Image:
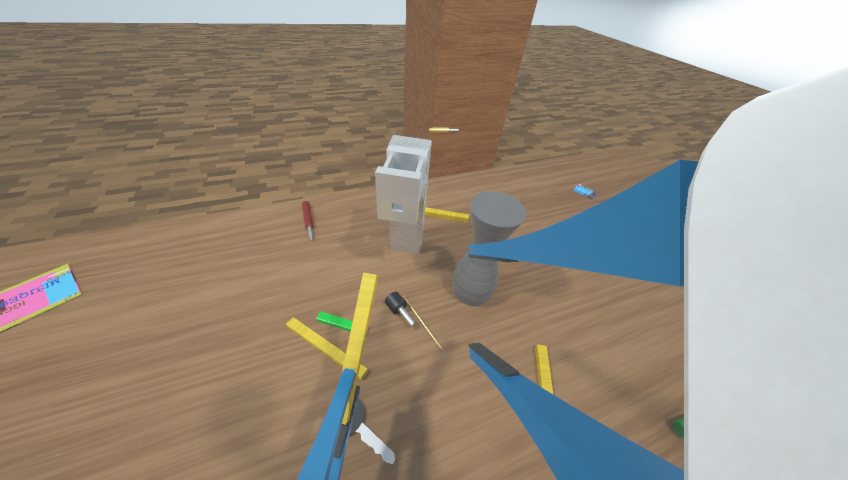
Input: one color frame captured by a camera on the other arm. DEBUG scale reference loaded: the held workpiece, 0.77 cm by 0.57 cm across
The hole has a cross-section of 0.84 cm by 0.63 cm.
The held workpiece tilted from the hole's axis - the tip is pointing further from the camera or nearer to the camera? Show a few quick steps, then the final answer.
If it were straight, the held workpiece would be seen about 55° from end-on
It's seen about 87° from end-on
Its back end leans 87 - 55 = 32° further from the camera, so its tip points nearer to the camera
=> nearer

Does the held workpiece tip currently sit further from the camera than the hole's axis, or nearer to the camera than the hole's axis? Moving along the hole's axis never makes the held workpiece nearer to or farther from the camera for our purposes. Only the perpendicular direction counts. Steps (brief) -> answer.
Tip at [371, 274], hole at [397, 207]
Gap along the axis ≈ 68.0 mm
Pushed straight in, it lands at [397, 201]
Its miss has a component of 5.5 px nearer to the camera
Scale that way ≈ 1.03 px/mm
Offset = 5.5 / 1.03 = 5.3 mm
=> nearer
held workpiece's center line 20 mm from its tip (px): [363, 309]
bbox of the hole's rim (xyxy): [391, 203, 402, 211]
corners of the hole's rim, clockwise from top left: [391, 203], [402, 205], [402, 211], [391, 210]
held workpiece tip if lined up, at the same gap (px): [371, 279]
